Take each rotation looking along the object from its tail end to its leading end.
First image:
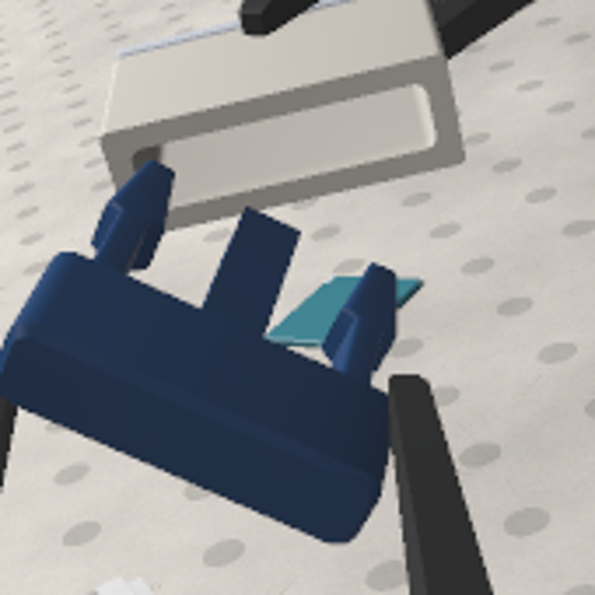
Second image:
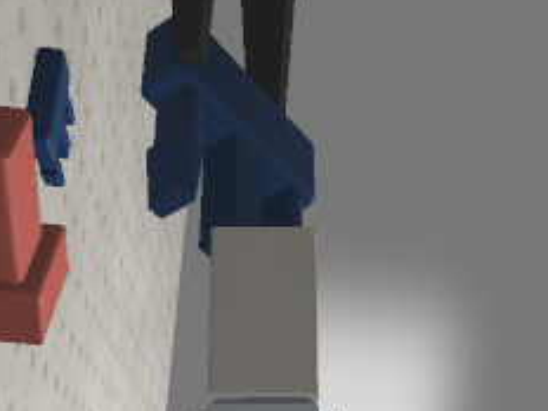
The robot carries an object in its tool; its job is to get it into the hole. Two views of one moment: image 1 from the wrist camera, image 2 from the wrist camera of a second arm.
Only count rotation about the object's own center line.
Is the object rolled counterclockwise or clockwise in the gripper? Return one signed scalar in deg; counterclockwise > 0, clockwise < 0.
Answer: -21
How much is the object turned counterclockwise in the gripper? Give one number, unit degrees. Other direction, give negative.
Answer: -21
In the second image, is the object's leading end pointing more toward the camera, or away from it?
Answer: Toward
